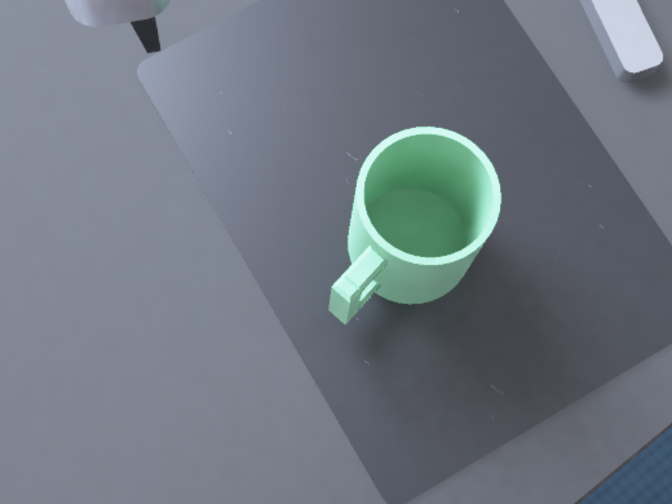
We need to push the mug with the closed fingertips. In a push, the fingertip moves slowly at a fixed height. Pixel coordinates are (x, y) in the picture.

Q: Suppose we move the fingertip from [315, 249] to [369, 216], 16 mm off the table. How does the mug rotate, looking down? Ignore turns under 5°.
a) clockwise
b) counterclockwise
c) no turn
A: a
